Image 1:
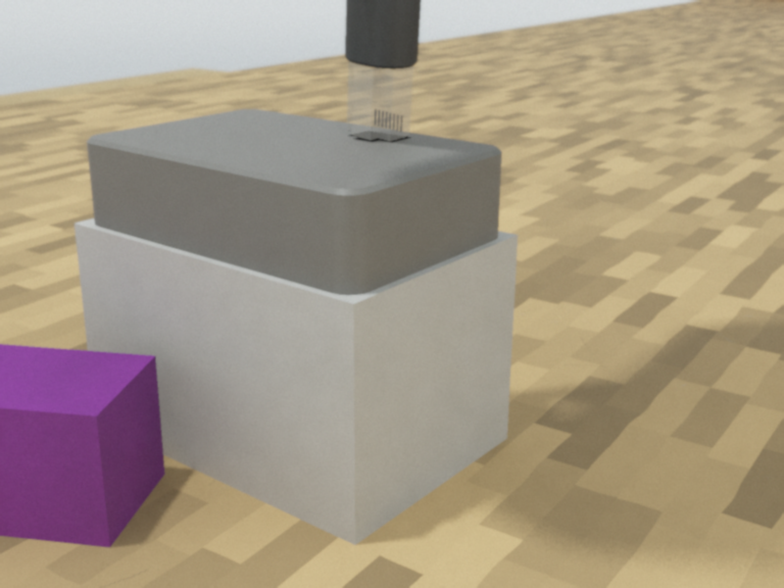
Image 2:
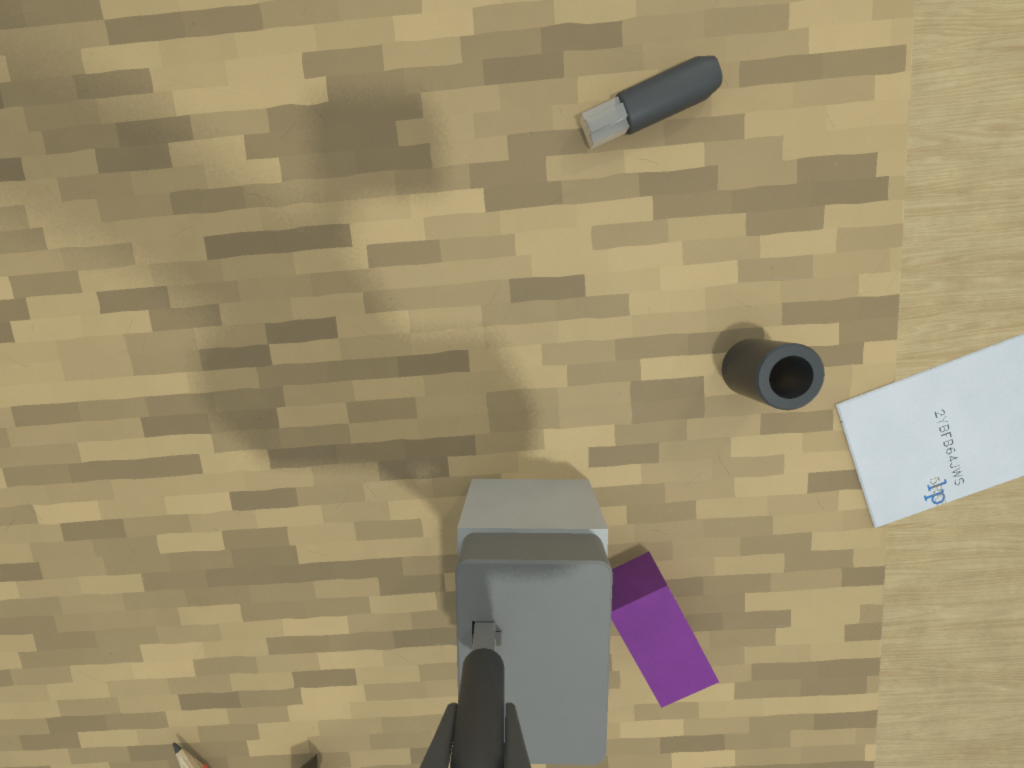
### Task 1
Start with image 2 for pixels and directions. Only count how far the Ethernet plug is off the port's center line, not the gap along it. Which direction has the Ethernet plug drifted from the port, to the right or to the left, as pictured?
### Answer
It has drifted to the right.

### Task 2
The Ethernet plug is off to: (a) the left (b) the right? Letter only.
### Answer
b

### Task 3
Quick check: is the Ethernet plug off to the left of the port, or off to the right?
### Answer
It's off to the right.

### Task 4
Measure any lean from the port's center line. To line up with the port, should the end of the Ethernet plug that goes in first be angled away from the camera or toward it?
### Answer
toward

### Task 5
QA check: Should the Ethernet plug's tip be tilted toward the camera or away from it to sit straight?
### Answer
The tip should be tilted 5° toward the camera.

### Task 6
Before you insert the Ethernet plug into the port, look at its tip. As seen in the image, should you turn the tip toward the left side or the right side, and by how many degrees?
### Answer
The right side, 2 degrees

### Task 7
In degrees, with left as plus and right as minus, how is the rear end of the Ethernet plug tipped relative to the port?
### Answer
-2°

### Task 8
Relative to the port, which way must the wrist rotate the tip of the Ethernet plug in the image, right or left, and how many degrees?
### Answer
Right, 2 degrees
